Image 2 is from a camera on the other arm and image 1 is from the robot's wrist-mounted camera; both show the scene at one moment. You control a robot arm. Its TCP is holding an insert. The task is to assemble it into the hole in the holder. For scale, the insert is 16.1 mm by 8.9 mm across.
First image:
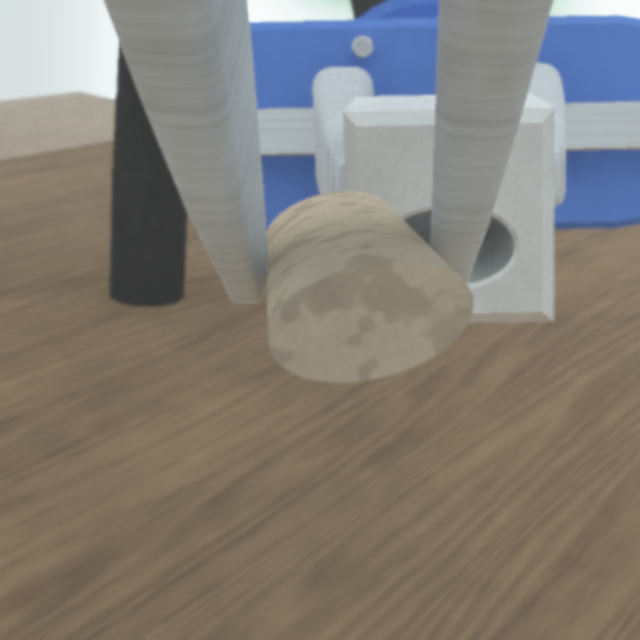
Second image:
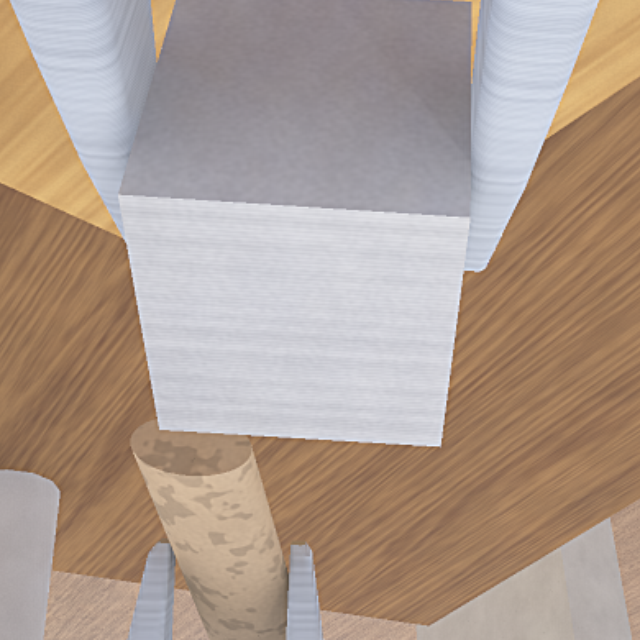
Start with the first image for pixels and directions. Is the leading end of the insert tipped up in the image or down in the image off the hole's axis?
Down

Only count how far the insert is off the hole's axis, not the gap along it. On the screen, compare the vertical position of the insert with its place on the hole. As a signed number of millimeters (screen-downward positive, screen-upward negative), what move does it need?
+6 mm

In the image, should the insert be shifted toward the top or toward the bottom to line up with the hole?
Toward the bottom

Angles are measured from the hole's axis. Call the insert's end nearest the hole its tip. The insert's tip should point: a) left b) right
b

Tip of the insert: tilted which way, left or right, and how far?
8° to the left

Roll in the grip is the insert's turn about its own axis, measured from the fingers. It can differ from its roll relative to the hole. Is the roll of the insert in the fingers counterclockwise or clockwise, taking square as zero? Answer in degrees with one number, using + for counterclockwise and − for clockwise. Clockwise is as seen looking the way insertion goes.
15

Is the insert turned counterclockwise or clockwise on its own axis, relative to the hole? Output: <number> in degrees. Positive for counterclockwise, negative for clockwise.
12

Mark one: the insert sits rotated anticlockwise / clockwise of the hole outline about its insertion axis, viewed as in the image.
anticlockwise
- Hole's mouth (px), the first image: [449, 248]
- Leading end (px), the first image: [329, 229]
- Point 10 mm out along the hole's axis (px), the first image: [451, 261]
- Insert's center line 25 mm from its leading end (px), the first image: [343, 260]
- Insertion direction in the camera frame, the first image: [0.00, -0.23, 0.97]
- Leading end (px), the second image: [190, 444]
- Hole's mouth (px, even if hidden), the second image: [315, 308]
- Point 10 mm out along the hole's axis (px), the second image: [316, 360]
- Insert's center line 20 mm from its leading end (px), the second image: [220, 531]
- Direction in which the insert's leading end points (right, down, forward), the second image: [-0.07, -0.72, -0.69]
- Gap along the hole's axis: 21 mm
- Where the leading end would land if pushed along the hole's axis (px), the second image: [175, 343]
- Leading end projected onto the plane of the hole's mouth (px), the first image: [340, 204]

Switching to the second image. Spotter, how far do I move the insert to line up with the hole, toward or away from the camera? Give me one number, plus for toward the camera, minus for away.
-3 mm

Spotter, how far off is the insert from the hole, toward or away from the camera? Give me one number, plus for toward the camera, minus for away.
+3 mm

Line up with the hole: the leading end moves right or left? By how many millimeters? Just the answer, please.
16 mm right

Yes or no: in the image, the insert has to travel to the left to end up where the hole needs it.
No
